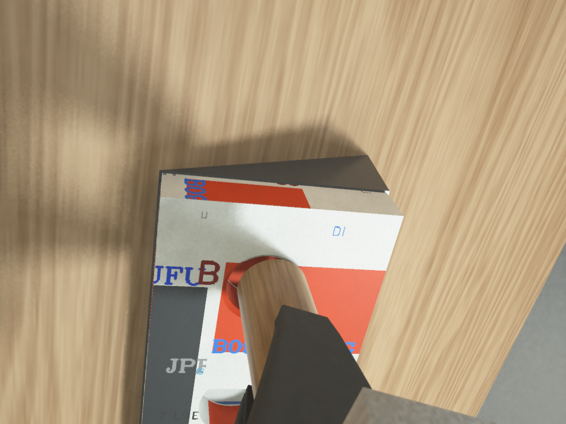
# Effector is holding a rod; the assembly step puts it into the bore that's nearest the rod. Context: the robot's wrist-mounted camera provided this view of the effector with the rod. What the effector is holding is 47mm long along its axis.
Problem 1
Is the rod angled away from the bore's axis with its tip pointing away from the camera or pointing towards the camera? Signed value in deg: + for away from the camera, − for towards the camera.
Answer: 0.0
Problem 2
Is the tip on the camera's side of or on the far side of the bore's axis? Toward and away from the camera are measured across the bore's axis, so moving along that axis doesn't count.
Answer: Camera's side
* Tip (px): (272, 288)
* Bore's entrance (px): (263, 289)
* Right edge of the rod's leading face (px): (305, 279)
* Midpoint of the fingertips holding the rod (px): (283, 359)
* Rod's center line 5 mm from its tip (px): (274, 298)
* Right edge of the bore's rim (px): (298, 280)
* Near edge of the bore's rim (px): (256, 260)
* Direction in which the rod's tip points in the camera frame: [-0.17, -0.49, 0.86]
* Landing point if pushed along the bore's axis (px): (271, 284)
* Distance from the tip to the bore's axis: 2.7 mm
